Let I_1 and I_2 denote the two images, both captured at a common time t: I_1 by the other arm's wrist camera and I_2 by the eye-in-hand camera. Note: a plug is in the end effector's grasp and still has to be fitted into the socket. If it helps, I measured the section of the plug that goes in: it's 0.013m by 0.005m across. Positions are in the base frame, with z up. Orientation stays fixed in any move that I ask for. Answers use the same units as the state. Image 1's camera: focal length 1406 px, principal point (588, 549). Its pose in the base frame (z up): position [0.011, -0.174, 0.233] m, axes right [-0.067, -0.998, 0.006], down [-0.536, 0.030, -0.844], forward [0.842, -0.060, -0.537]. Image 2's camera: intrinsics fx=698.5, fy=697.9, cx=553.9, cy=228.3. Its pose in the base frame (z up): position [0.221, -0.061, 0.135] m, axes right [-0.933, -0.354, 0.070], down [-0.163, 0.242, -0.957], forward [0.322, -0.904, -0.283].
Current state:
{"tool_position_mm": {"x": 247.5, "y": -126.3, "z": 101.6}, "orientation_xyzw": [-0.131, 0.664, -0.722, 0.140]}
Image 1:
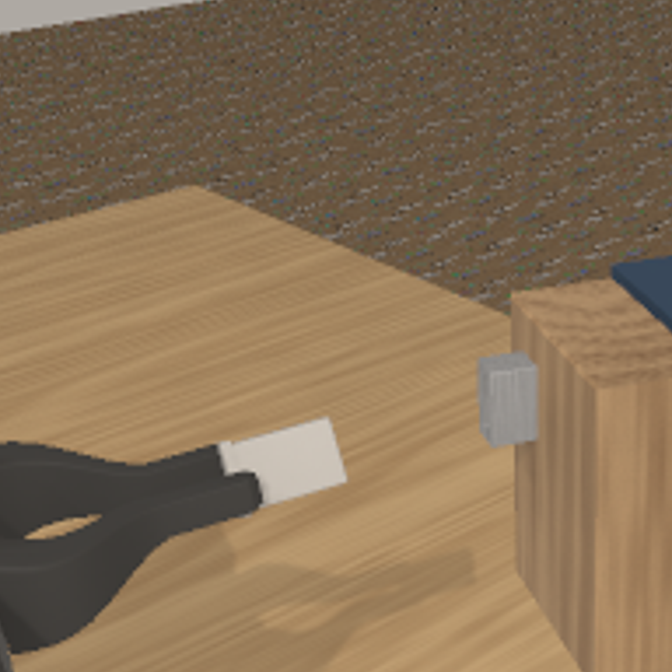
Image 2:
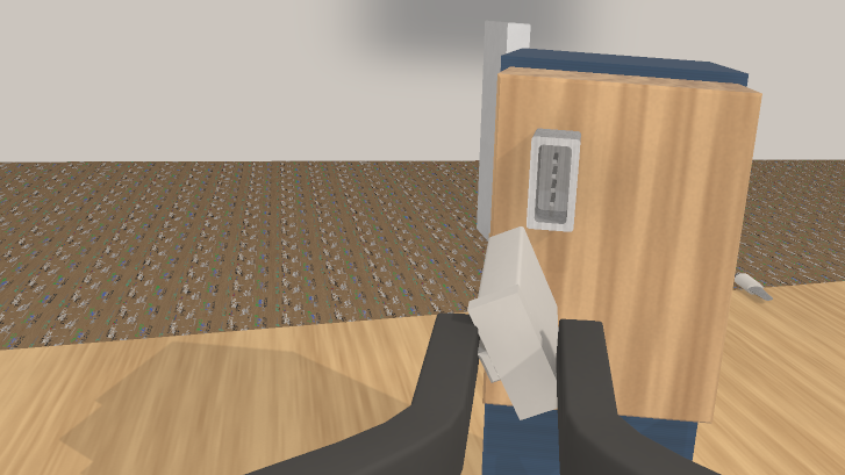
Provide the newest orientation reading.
[-0.131, 0.664, -0.722, 0.140]
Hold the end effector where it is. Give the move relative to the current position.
{"x": 0.0, "y": 0.0, "z": 0.0}
